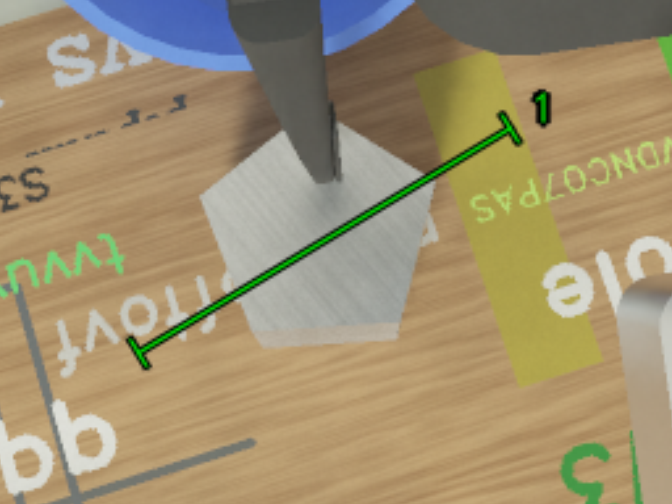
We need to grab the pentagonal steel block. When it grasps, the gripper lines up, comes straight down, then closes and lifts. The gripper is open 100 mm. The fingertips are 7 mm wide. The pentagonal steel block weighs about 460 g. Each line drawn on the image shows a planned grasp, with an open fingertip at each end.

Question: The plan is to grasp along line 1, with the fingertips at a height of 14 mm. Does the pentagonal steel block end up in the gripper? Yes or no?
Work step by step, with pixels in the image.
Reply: Open fingertips: (138, 352) and (510, 128)
Way in: clear.
The fingers overlap it by 20 mm from their tips.
Width at the pads: 47 mm
Once gripped, the pads press on it about 20° from head-on.
Weight: about 460 g
Center of mass: (322, 240), 2 mm horizontally from the middle of where it's gripped
The pads can hold that.
Answer: Yes
